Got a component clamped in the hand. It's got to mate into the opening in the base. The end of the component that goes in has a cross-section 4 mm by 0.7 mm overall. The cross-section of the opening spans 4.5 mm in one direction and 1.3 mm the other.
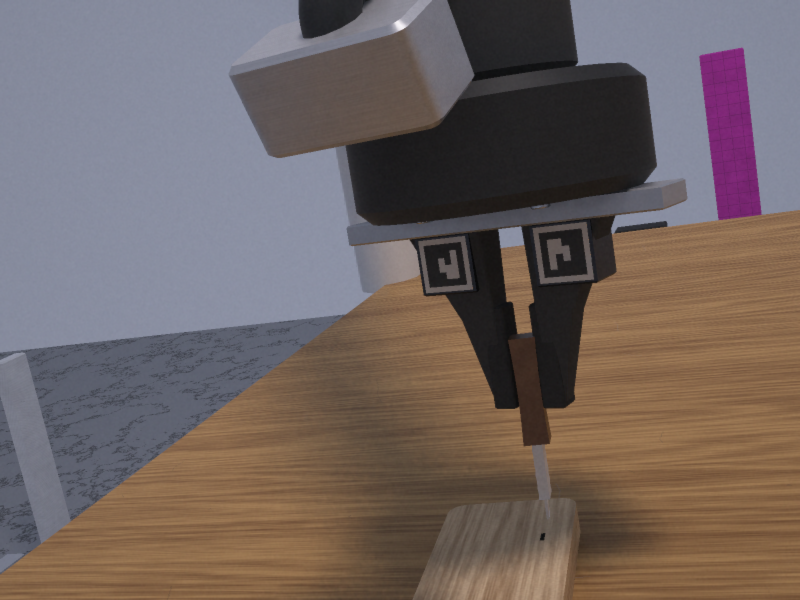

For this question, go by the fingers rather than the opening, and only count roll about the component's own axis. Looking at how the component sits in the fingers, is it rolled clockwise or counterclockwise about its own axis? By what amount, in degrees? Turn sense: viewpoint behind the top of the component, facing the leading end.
Can't tell exactly from this view: probably between 14.0° counterclockwise and 48.0° counterclockwise. A closer look or another angle would help.
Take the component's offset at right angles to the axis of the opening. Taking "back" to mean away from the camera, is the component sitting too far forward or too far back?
too far back
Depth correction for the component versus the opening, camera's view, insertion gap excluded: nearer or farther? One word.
nearer
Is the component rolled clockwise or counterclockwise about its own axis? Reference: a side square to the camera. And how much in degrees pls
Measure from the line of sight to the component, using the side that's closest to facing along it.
Hard to tell from this view: probably between 32.0° clockwise and 2.0° counterclockwise. A closer look or another angle would help.
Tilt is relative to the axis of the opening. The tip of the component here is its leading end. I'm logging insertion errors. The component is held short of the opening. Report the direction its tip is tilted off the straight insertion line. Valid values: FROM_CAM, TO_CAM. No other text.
TO_CAM
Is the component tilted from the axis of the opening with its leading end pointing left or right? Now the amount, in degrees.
left, 1.0°
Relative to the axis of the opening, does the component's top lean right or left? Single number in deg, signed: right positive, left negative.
1.0
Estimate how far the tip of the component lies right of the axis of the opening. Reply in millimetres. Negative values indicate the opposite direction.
2.6
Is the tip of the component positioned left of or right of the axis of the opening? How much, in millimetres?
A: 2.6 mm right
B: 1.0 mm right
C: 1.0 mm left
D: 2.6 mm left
A
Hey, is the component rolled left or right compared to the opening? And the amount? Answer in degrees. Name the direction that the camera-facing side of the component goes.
Can't tell exactly from this view: probably between 17.0° left and 16.0° right. A closer look or another angle would help.
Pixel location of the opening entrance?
(542, 536)
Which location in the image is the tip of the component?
(548, 516)
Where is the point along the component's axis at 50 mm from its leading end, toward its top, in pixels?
(523, 345)
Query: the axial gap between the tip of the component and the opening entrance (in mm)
5.3 mm
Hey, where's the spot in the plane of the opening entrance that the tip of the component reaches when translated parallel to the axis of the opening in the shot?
(551, 534)
